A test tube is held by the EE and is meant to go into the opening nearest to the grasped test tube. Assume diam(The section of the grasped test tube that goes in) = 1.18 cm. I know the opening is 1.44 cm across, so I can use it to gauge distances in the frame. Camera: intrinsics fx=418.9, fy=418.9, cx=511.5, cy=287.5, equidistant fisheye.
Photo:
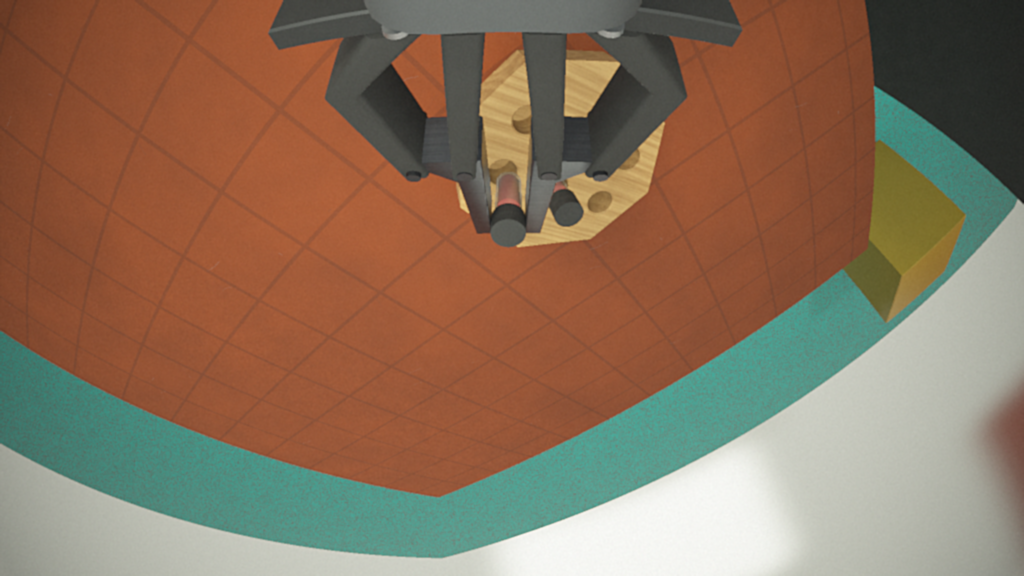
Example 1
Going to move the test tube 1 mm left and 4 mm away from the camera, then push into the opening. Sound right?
Not yet. That move goes the wrong way. Tilt the test tube's back end 12 degrees right and 4 degrees away from the camera, pivoting on its tip. Shift the test tube 1 mm left and 4 mm towards the camera. Then guide it straight in.
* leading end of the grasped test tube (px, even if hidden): (508,181)
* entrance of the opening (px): (503,173)
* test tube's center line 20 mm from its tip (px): (508,205)
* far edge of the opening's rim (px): (507,185)
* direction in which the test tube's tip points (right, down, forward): [0.00, -0.72, 0.70]
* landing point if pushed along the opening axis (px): (508,180)
